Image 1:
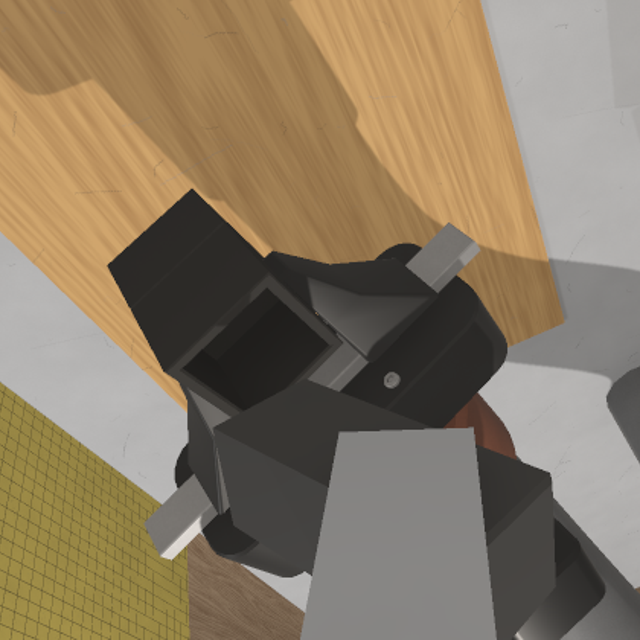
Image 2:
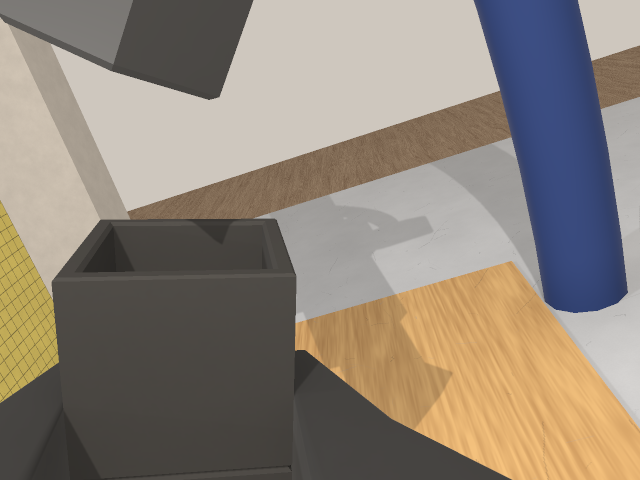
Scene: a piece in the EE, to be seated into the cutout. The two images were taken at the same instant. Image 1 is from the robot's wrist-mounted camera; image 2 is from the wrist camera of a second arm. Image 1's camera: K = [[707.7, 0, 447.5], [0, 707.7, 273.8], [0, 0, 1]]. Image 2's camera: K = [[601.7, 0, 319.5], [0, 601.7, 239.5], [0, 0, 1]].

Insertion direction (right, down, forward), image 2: [-0.03, 0.96, 0.27]
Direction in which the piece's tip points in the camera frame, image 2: [-0.37, 0.91, 0.21]
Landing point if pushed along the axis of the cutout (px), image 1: (224, 380)
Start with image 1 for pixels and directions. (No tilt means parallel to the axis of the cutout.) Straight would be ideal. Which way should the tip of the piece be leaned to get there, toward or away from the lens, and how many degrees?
Toward the lens, 5°
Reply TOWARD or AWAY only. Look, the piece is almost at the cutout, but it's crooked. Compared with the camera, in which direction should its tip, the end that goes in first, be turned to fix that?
TOWARD
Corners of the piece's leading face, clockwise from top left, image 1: (214, 428), (299, 383), (312, 465), (234, 517)
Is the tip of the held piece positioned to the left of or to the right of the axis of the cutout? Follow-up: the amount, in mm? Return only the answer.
Left, 10.0 mm
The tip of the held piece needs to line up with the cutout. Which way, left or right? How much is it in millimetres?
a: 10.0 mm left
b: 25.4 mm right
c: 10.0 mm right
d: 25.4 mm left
c
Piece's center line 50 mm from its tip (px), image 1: (454, 542)
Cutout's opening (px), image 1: (261, 357)
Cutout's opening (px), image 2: (184, 242)
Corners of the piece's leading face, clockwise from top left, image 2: (4, 22), (114, 58), (209, 100), (111, 71)
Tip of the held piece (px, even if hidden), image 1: (267, 448)
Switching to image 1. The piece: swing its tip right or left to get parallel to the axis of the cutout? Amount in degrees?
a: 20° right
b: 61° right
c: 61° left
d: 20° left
a
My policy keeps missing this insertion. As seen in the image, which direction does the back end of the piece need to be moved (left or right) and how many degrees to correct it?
Left, 20 degrees
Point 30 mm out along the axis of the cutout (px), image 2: (178, 41)
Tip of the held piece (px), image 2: (113, 63)
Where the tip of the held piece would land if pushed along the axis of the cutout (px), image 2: (123, 238)
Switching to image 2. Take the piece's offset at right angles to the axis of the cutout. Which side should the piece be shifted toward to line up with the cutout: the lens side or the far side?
the lens side
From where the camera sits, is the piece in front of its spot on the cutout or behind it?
behind
